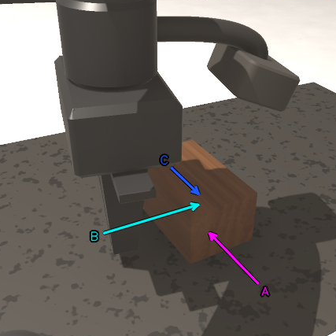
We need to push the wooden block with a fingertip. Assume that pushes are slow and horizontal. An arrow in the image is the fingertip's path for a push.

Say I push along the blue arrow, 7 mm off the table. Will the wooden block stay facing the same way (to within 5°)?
No.
